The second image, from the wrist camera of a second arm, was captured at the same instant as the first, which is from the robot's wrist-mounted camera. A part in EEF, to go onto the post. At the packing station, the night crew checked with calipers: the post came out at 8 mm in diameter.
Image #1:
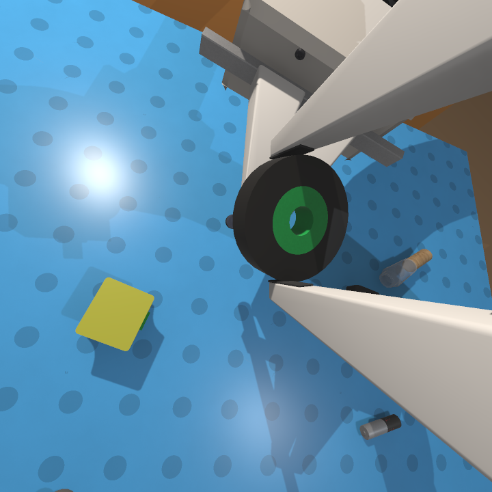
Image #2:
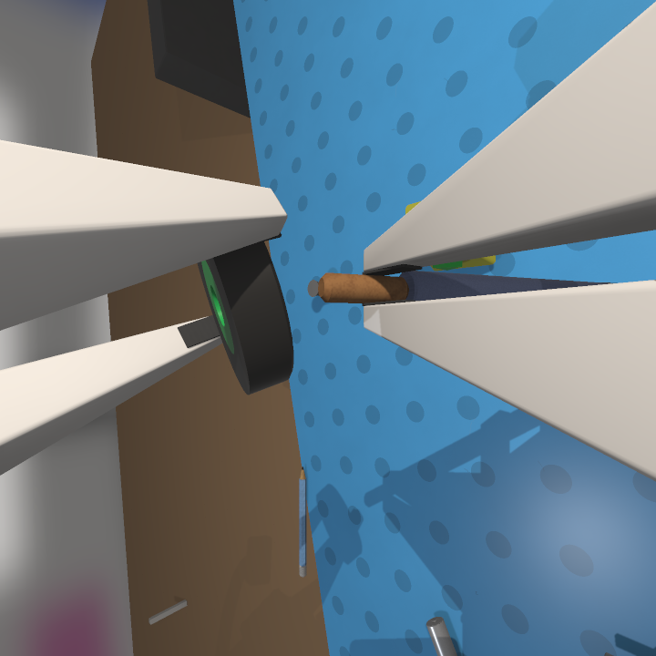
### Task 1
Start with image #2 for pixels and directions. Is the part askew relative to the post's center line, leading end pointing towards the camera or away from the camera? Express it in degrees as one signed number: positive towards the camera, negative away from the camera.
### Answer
-3

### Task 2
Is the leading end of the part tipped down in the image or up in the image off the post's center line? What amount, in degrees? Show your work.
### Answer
Leading end at [259, 294]
10 mm back along its center line: [219, 305]
If it were straight, that would be at [217, 293]
The difference has a component of 12.4 px down in the image
At about 4.17 px/mm, that's 12.4 / 4.17 = 3.0 mm
Its back end leans asin(3.0 / 10) = 17° that way, so its leading end points up in the image
Answer: 17° up

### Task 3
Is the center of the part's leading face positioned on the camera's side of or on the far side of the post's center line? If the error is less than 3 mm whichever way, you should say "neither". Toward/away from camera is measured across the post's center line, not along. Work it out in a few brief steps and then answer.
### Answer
Image #2: leading end at [259, 294], post at [321, 287]
Image #1: leading end at [284, 218], post at [267, 217]
Let g be the gap along the axis, d the offset away from image #2's camera, and s the offset downward in image #2
s ≈ 2.3 mm
In image #2 it looks 15.4 mm out along the axis: 0.94 g + 0.33 d = 15.4
In image #1 it looks 0.8 mm across the axis (down is positive): 0.79 d + 0.61 s = 0.8
Solving: g = 16.7 mm, d = -0.8 mm
Answer: neither
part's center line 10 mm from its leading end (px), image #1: [300, 220]
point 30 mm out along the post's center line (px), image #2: [202, 282]
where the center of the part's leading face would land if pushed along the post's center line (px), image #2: [321, 296]
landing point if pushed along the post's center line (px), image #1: [272, 219]

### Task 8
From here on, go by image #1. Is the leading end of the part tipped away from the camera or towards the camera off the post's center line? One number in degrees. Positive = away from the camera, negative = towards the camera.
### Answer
-16
